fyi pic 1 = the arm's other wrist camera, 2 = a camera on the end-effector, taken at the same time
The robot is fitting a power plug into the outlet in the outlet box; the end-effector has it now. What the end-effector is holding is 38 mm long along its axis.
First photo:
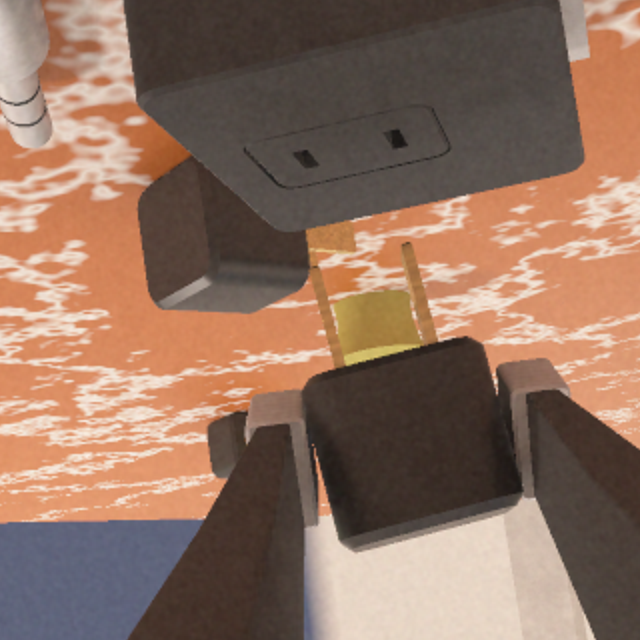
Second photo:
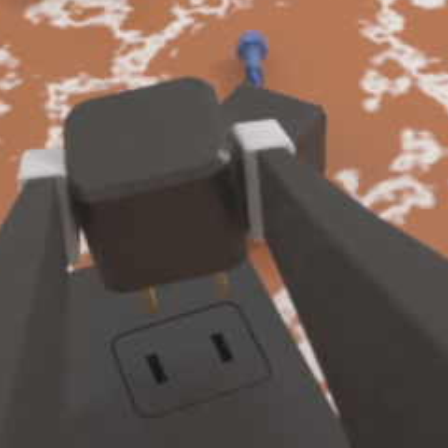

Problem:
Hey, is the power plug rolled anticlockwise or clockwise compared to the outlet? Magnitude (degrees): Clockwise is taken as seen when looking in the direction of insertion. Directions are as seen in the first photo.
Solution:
clockwise, 12 degrees
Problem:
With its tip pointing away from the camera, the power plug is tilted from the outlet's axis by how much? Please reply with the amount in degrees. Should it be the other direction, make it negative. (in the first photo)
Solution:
-1
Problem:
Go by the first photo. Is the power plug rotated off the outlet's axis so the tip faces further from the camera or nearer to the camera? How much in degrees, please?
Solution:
nearer, 1 degree
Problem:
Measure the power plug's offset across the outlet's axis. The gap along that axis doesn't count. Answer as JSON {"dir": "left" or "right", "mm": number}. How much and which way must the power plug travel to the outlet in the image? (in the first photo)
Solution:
{"dir": "right", "mm": 1}
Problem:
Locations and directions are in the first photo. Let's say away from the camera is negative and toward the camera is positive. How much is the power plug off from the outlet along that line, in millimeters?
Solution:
-1 mm
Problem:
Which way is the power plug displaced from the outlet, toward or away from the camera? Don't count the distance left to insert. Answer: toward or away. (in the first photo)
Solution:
away
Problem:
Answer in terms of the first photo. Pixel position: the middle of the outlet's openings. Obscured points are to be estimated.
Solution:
[350, 149]
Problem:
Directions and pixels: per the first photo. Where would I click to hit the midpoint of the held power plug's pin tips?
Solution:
[360, 259]
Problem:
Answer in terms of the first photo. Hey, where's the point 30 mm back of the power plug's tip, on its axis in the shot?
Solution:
[417, 472]
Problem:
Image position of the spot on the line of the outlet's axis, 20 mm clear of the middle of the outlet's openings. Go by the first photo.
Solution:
[372, 292]
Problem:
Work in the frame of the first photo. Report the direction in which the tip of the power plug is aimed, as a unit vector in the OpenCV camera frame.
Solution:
[-0.26, -0.96, 0.08]
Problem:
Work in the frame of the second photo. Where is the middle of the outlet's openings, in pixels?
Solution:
[189, 357]
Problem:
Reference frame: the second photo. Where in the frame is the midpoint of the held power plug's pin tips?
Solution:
[187, 297]
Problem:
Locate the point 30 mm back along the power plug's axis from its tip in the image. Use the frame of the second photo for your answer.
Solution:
[152, 170]
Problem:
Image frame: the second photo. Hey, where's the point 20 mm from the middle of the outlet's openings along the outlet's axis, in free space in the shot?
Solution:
[180, 283]
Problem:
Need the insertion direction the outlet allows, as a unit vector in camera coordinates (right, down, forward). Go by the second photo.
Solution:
[0.10, 0.71, 0.69]
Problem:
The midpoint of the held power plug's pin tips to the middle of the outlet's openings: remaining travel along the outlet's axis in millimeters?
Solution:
15 mm
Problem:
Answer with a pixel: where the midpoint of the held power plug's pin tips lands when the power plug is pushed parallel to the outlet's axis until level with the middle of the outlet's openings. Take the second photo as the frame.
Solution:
[193, 351]
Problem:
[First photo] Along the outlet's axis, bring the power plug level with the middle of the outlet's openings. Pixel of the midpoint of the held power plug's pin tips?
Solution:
[344, 154]
